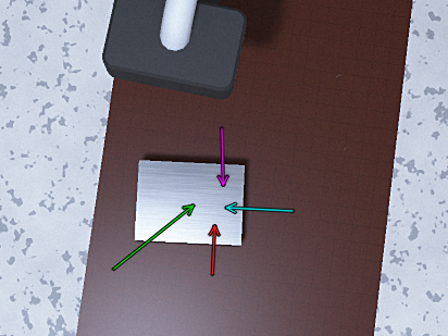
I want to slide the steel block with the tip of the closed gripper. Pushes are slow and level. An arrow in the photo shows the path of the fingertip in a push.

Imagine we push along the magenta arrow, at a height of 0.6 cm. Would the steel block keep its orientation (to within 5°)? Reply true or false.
false
